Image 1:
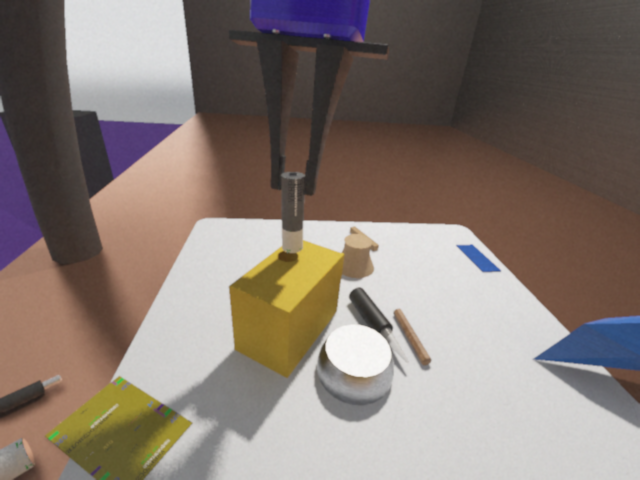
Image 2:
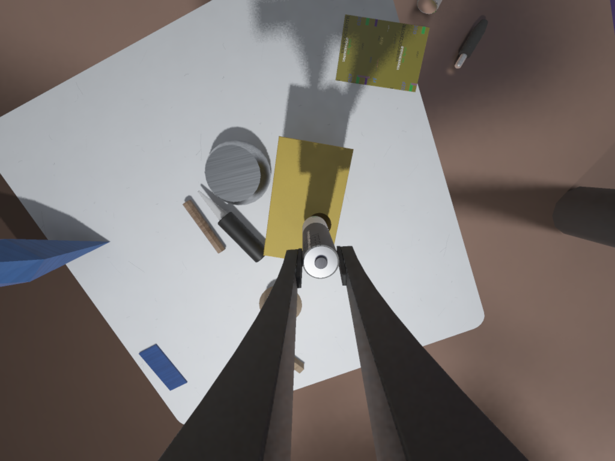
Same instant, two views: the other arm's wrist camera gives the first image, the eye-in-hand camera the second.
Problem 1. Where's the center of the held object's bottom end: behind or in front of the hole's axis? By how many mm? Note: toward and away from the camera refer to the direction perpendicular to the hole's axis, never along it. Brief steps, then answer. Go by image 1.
Image 1: tip at (292,247), hole at (288,255)
Image 2: tip at (314,228), hole at (319,224)
Let g be the gap along the axis, d the offset away from image 1's camera, and s the offset to the right in image 1
s ≈ 3.7 mm
In image 1 it looks 7.1 mm out along the axis: 0.84 g + 0.55 d = 7.1
In image 2 it looks 1.9 mm out along the axis: 0.23 g + 0.95 d + 0.22 s = 1.9
Solving: g = 9.2 mm, d = -1.1 mm
Answer: 1.1 mm in front
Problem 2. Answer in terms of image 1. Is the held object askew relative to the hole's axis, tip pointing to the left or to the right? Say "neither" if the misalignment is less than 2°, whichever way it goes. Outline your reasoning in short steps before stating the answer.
Tip at (292,247)
50 mm back along its center line: (292,193)
If it were straight, that would be at (294,194)
The difference has a component of 1.2 px to the left
At about 1.27 px/mm, that's 1.2 / 1.27 = 0.9 mm
Its back end leans asin(0.9 / 50) = 1° that way, so its tip points to the right
Answer: neither
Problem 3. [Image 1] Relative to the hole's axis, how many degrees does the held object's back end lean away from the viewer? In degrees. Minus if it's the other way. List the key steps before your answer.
Tip at (292,247)
50 mm back along its center line: (292,193)
If it were straight, that would be at (294,194)
The difference has a component of 0.7 px away from the viewer
At about 0.49 px/mm, that's 0.7 / 0.49 = 1.4 mm
Its back end leans asin(1.4 / 50) = 2° that way, so its tip points toward the viewer
Answer: 2
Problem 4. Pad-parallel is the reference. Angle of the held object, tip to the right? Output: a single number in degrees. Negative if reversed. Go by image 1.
2
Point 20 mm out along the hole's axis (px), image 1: (288,236)
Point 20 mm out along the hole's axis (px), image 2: (320,231)
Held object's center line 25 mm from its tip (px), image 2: (316,238)
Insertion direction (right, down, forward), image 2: [0.01, -0.25, 0.97]
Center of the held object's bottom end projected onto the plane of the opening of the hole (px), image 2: (314,225)
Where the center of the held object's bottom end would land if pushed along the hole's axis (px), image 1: (292,256)
